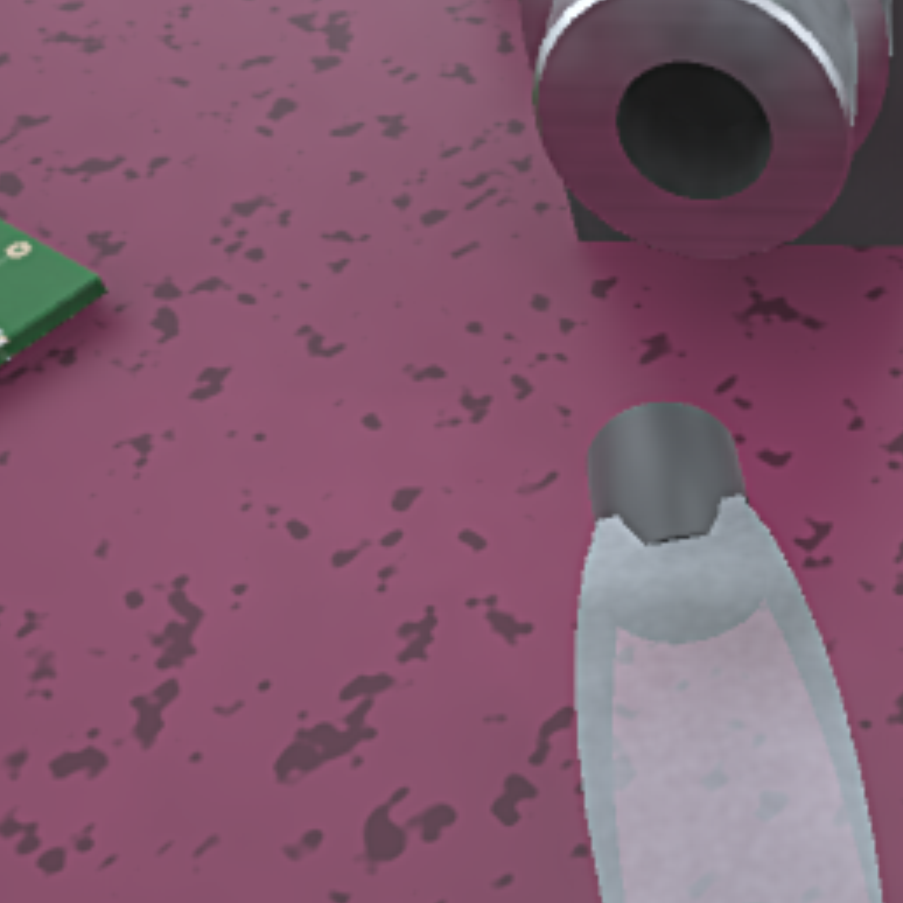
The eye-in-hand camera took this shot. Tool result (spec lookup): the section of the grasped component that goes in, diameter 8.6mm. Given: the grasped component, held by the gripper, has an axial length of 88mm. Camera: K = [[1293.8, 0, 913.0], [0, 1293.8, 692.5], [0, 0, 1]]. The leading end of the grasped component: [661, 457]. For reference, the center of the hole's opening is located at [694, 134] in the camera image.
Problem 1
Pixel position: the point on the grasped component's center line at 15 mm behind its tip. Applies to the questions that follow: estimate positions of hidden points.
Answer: [700, 659]
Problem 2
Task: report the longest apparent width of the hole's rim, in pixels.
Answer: 160
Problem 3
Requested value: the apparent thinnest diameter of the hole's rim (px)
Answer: 132
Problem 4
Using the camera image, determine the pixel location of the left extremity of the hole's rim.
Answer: [616, 115]
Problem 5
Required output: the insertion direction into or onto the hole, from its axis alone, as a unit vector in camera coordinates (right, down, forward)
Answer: [0.01, -0.85, 0.53]
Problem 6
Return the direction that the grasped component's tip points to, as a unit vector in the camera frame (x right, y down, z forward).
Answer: [-0.24, -0.79, 0.57]
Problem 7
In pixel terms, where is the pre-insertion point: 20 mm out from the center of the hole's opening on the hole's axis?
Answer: [656, 374]
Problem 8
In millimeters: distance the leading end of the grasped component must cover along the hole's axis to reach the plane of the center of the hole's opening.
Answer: 18.2 mm
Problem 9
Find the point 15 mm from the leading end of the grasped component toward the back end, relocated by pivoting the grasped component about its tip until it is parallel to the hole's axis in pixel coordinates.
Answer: [628, 676]
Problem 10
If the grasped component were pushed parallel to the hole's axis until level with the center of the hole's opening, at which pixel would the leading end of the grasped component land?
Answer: [692, 247]
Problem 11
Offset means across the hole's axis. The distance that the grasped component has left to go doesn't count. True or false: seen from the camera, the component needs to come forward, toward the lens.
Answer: True
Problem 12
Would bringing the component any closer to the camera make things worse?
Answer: No
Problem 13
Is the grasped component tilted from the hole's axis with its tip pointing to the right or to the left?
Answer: left
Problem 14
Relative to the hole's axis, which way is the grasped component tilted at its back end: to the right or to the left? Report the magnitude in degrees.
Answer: 13 degrees right
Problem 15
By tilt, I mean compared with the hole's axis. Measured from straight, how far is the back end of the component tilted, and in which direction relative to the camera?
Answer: 7°, toward the camera
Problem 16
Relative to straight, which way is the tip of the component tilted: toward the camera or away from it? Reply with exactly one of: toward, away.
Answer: away
